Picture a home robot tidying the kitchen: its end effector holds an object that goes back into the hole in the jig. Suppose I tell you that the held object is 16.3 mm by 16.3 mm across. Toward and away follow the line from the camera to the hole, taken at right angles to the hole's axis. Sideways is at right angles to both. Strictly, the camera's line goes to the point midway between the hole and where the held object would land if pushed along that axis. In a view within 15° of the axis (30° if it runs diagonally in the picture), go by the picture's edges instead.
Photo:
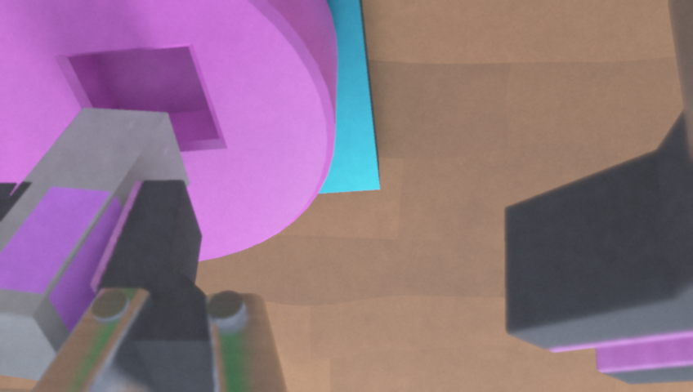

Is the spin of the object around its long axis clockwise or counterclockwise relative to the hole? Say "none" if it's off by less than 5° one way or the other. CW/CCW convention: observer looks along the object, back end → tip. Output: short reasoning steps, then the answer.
Across its tip, its midline runs from [98, 142] to [179, 148]
Matched to the hole, that would run from [99, 143] to [179, 147]
So it's rolled about 1° clockwise
Final answer: none
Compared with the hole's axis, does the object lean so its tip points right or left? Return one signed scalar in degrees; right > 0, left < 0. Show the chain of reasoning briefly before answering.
Tip at [138, 145]
30 mm back along its center line: [56, 267]
If it were straight, that would be at [96, 278]
The difference has a component of 41.8 px left
At about 6.91 px/mm, that's 41.8 / 6.91 = 6.0 mm
Its back end leans asin(6.0 / 30) = 12° that way, so its tip points right
Final answer: 12
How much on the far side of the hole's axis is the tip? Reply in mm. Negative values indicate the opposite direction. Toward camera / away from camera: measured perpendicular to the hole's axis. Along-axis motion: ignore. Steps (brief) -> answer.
Tip at [138, 145], hole at [146, 105]
Gap along the axis ≈ 4.3 mm
Pushed straight in, it lands at [143, 129]
Its miss has a component of 24.4 px farther from the camera
Scale that way ≈ 3.88 px/mm
Offset = 24.4 / 3.88 = 6.3 mm
Final answer: 6.3
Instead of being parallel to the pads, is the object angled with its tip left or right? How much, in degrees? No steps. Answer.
Right, 8°
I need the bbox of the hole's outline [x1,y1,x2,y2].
[64, 50, 218, 151]
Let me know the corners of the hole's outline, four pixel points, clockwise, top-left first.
[64, 61], [186, 50], [218, 143], [111, 151]
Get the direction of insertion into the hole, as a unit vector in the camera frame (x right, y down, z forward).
[0.01, -0.74, 0.67]
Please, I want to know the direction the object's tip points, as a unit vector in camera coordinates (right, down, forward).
[0.20, -0.68, 0.71]
